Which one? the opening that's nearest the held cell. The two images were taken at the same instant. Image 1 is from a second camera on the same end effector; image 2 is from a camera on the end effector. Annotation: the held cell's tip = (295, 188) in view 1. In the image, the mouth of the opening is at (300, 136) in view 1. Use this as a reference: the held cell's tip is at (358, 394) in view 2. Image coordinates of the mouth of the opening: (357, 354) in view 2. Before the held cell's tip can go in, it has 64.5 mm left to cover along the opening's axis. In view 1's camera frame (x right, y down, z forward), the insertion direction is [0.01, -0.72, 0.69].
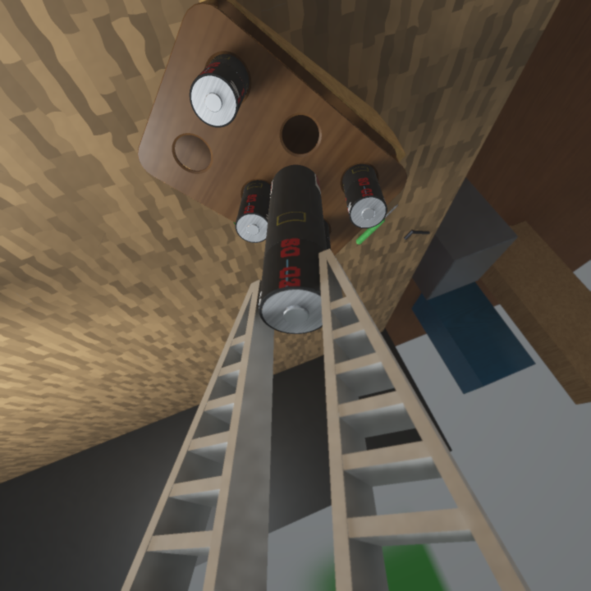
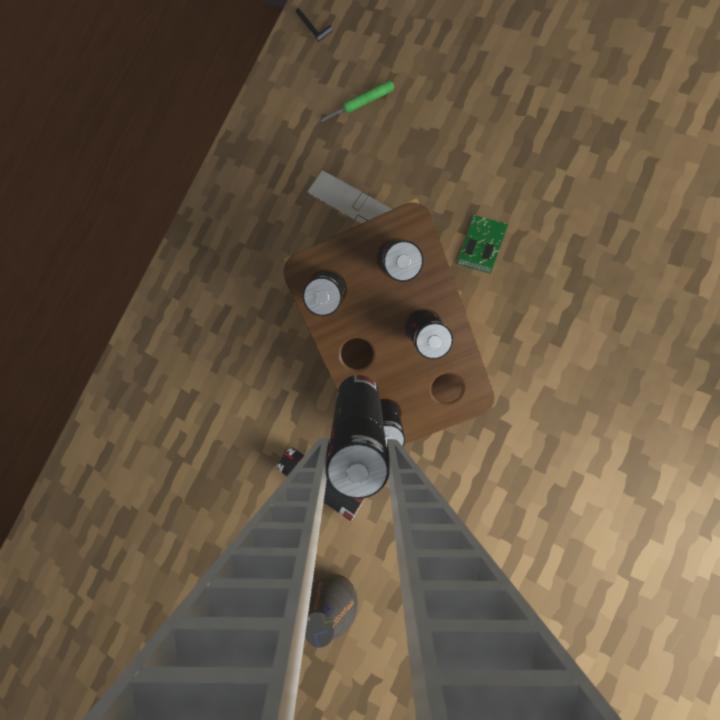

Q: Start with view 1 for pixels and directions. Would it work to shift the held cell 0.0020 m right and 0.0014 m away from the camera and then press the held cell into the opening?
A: Yes. It's already straight, so go ahead.
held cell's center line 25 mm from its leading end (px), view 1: (295, 221)
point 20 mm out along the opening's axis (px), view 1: (300, 150)
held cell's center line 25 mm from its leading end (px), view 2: (358, 415)
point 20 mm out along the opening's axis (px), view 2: (356, 363)
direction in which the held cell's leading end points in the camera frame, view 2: [0.00, -0.27, 0.96]
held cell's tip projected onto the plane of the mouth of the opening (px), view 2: (358, 357)
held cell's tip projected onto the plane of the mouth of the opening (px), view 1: (297, 133)
